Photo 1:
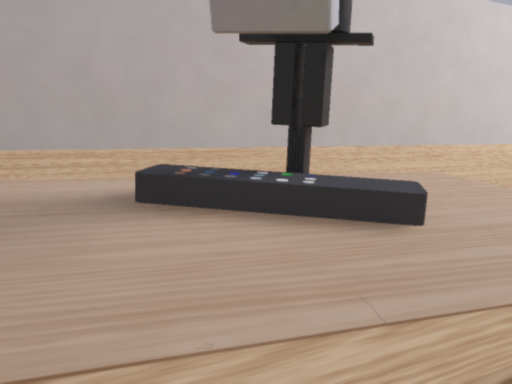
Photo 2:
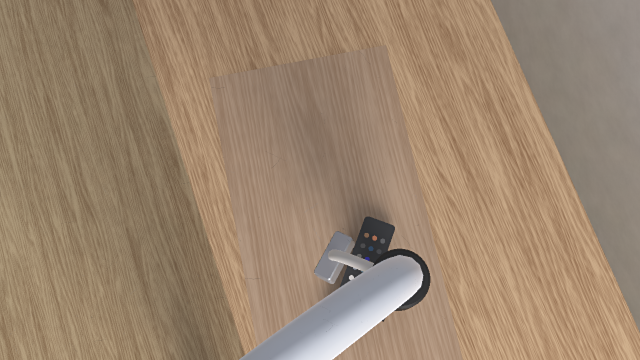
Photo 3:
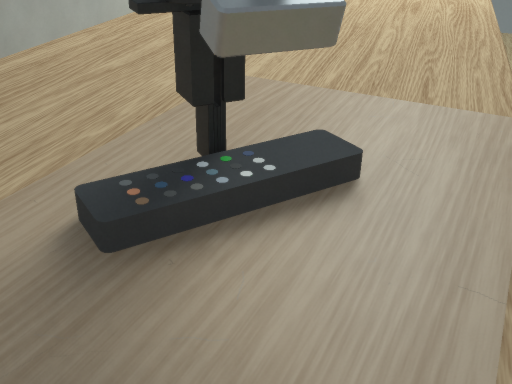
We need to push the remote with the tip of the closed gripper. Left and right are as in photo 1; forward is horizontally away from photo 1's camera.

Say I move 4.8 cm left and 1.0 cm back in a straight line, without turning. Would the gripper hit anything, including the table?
Yes
